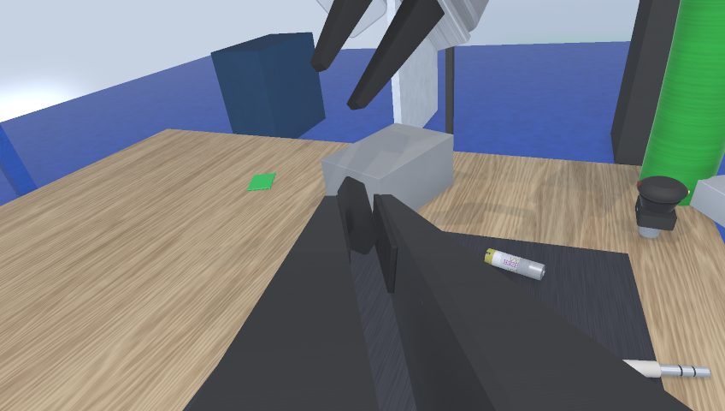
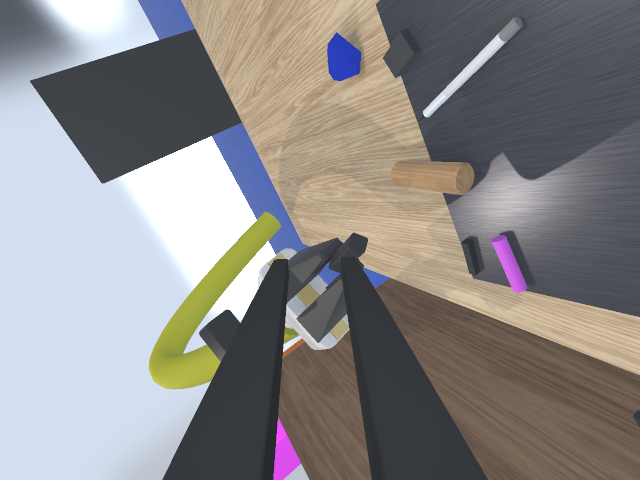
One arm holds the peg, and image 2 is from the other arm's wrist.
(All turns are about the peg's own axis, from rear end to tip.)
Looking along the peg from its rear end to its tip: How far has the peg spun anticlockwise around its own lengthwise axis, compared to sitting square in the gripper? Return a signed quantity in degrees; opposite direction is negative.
-27.7
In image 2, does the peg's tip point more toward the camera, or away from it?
Toward
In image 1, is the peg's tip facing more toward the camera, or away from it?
Away
